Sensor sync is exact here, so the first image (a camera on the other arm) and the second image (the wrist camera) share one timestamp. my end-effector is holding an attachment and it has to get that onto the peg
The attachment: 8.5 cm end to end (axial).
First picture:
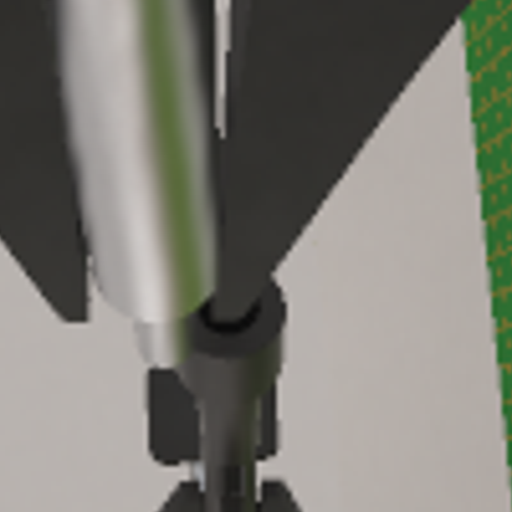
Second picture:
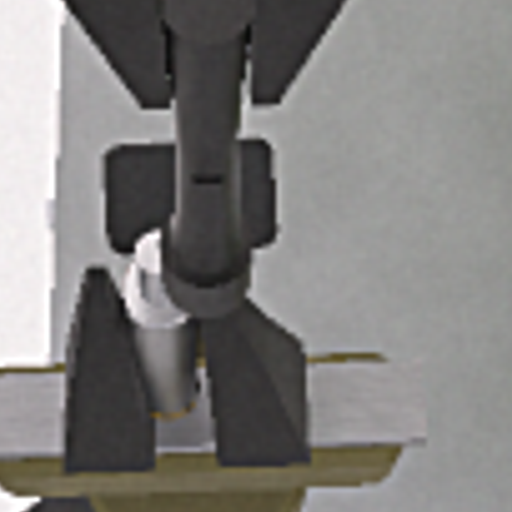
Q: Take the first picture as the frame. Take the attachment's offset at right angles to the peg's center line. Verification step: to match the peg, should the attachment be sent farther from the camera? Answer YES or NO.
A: NO
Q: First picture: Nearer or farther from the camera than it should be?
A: farther
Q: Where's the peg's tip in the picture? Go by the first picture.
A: [165, 340]
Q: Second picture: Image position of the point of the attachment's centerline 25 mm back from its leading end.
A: [206, 216]
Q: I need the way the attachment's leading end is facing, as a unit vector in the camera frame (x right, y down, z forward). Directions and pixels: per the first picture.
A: [-0.05, -0.48, -0.88]
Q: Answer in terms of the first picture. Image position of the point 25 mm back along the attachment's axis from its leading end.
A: [229, 390]
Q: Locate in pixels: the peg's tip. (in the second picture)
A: [157, 252]
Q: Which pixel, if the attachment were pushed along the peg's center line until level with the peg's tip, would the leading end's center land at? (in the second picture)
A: [206, 279]
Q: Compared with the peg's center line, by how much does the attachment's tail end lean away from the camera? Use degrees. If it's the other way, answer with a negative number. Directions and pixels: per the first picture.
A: -4.3
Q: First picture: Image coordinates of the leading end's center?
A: [228, 307]
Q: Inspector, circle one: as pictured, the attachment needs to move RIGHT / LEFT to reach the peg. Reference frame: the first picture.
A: Left
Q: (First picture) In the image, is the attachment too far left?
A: No
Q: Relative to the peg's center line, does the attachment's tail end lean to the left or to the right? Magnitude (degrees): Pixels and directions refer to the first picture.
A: 0.4° left
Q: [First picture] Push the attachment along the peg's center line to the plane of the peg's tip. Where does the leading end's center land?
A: [228, 303]
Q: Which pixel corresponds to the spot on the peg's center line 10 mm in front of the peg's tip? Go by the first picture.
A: [169, 370]
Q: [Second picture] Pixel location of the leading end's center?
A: [206, 277]
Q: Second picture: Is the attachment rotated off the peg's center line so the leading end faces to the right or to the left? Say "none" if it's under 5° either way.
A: none
